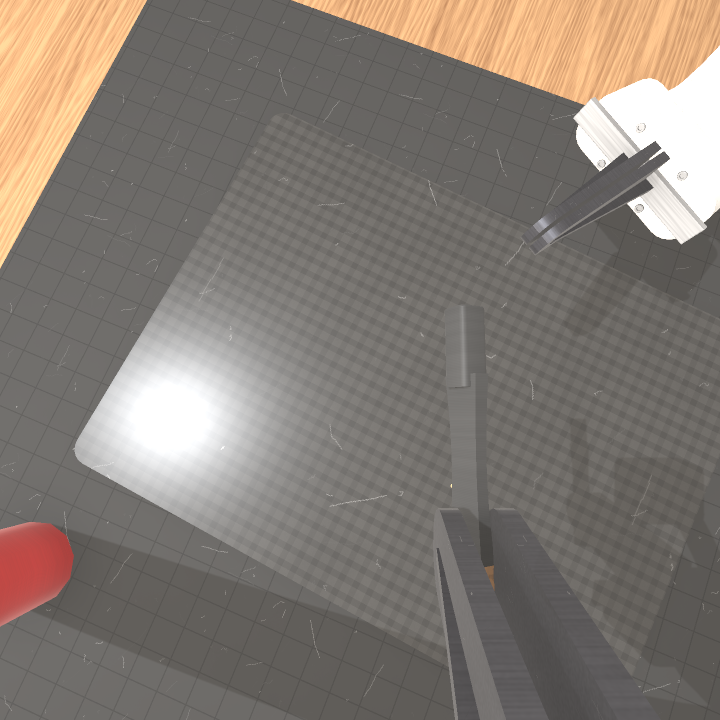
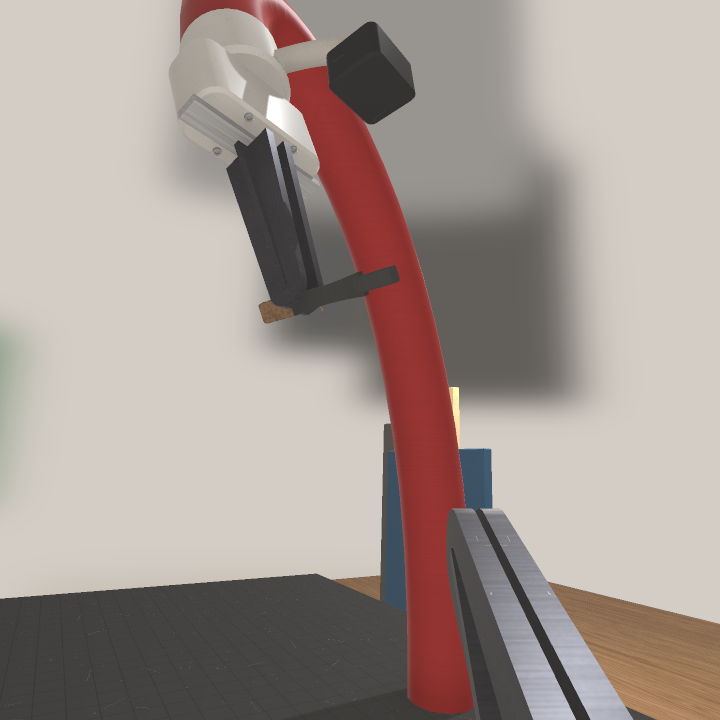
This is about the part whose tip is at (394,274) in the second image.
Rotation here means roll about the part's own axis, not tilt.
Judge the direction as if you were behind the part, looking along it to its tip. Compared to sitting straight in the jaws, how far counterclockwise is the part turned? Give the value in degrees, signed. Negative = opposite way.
-28

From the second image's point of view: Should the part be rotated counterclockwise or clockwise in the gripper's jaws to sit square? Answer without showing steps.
Clockwise

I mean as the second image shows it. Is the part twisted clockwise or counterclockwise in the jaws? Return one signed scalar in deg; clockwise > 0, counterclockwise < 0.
-28

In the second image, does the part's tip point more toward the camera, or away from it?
Toward

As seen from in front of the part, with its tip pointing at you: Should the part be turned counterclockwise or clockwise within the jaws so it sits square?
Clockwise
